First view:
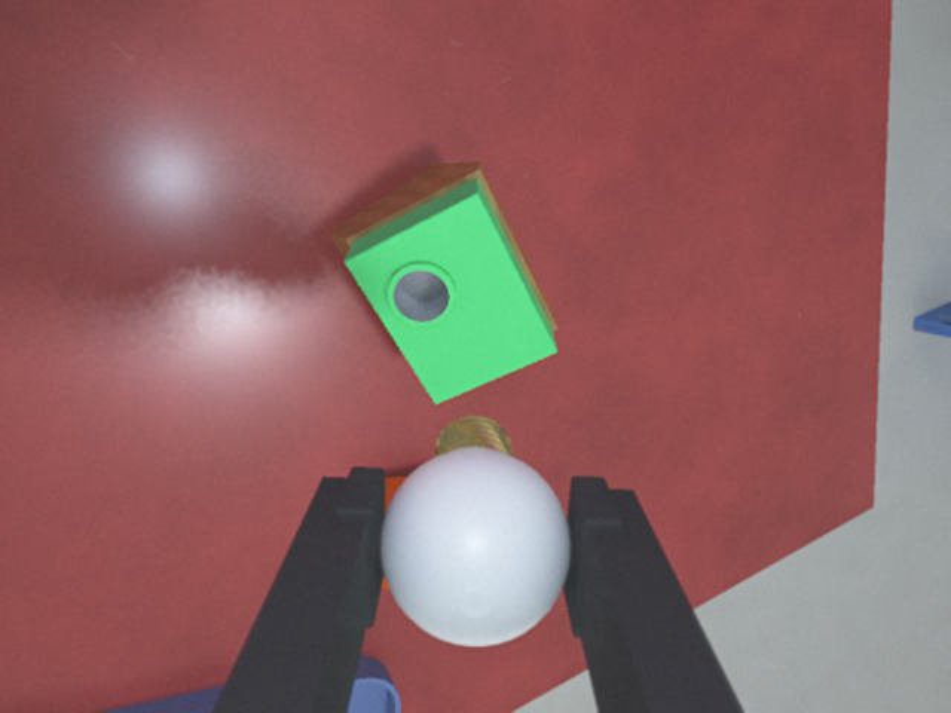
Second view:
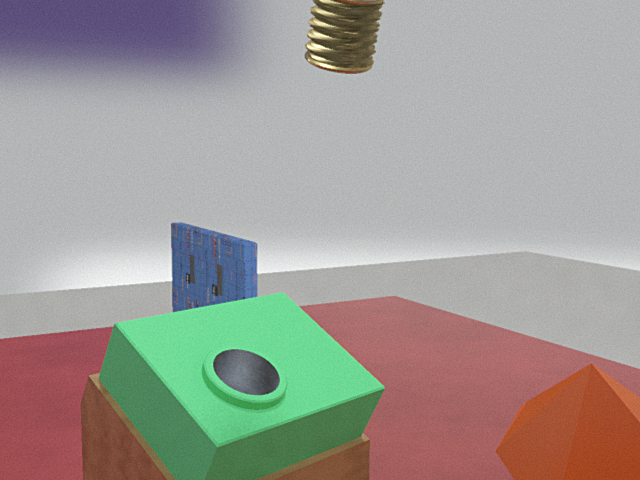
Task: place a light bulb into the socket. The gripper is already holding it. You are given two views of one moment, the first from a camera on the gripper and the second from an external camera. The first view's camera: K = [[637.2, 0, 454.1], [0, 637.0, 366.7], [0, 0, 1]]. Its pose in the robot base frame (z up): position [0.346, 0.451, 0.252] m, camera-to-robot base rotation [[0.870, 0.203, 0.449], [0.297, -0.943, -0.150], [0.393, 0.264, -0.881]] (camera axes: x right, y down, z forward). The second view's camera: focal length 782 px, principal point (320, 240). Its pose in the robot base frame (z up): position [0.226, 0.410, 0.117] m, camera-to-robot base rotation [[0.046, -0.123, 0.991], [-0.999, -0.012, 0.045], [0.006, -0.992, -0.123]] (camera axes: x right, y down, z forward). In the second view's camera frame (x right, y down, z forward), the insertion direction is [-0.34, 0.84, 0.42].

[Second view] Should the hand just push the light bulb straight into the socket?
No. Tilt the light bulb's tail end 11° right and 5° away from the camera, pivoting on its leading end. Move the light bulb 6.3 mm right and 15.5 mm towards the camera. Then guide it straight in.
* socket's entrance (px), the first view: (421, 296)
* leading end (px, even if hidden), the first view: (473, 449)
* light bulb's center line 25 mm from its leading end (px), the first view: (474, 508)
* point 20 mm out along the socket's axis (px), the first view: (417, 323)
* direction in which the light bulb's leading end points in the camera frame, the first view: [0.02, -0.30, 0.95]
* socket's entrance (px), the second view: (246, 371)
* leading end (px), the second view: (338, 62)
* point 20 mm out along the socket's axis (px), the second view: (270, 310)
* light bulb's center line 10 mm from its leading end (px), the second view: (344, 20)
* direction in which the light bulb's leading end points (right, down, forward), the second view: [-0.14, 0.85, 0.50]
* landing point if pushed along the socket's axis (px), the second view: (236, 332)
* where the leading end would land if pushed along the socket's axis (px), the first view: (471, 297)

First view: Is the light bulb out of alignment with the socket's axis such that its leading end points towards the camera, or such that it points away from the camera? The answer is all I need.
away
